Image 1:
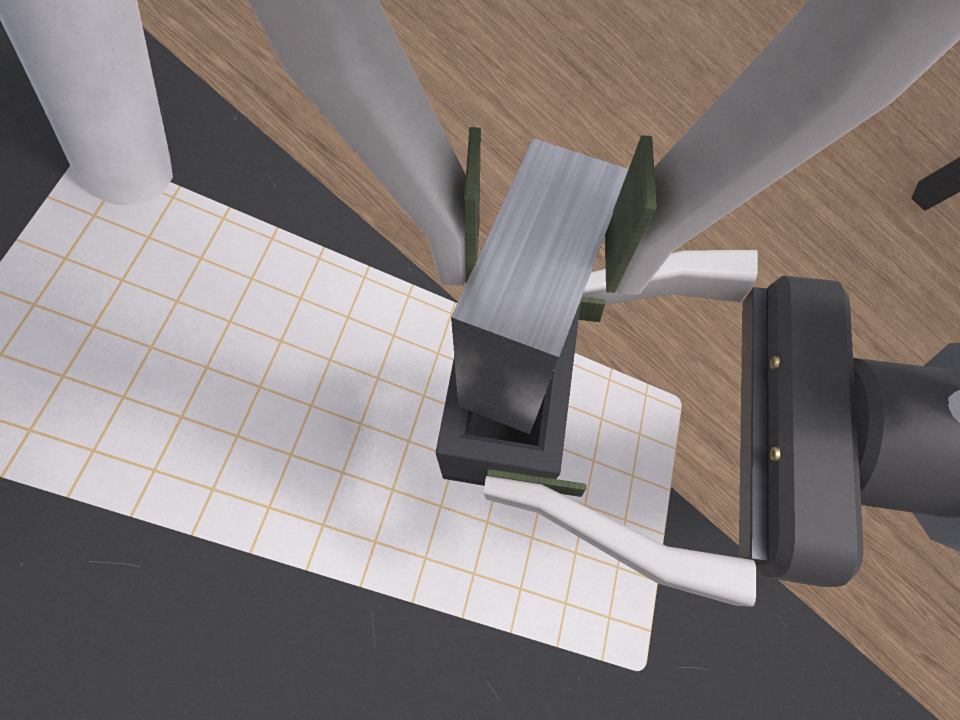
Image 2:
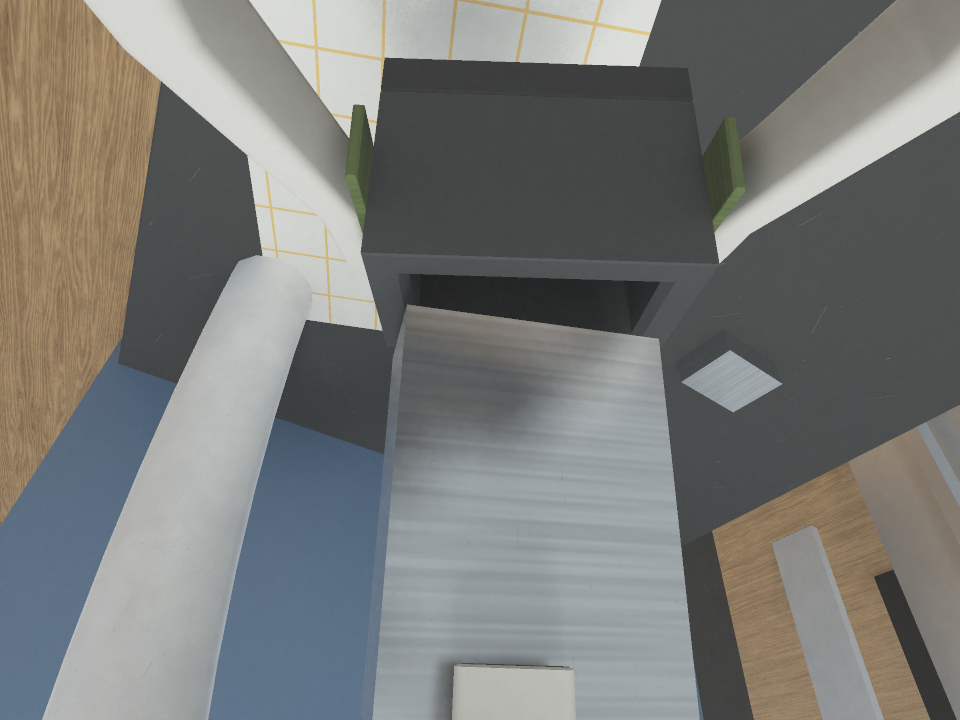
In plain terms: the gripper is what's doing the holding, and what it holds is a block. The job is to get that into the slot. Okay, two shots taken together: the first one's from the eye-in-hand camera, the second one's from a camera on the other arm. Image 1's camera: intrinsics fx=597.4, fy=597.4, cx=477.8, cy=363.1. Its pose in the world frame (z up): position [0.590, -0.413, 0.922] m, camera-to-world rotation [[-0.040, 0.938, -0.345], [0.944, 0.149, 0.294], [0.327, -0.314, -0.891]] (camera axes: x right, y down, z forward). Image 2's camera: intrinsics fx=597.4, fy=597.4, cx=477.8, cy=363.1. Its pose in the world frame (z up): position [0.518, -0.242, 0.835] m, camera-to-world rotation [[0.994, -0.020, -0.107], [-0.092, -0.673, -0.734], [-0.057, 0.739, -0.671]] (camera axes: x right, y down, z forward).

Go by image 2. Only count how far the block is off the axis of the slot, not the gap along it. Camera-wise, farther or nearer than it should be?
Nearer

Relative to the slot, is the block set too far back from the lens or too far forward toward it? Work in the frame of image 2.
Too far forward toward the lens, 2 mm.

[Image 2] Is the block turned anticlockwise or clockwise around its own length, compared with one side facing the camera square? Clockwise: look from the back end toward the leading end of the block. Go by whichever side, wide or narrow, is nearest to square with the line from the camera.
Clockwise

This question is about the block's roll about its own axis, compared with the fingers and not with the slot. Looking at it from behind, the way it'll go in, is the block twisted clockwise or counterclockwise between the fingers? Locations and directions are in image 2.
clockwise

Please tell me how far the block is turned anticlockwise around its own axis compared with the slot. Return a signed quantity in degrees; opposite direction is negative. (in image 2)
-12

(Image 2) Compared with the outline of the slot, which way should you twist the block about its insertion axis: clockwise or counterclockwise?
Twist it counterclockwise.
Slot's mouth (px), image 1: [512, 366]
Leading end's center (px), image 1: [521, 350]
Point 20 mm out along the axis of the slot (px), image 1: [516, 346]
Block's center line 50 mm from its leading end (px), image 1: [535, 283]
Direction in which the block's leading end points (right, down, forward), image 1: [-0.01, 0.35, 0.94]
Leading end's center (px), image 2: [519, 347]
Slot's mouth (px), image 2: [529, 312]
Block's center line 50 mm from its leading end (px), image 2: [520, 588]
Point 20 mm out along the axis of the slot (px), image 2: [530, 393]
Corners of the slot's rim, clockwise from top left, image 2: [407, 278], [663, 286], [631, 340], [417, 333]
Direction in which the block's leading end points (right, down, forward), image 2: [0.02, -0.92, 0.40]
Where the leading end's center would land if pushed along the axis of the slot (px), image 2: [519, 307]
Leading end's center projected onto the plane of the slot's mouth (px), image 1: [519, 361]
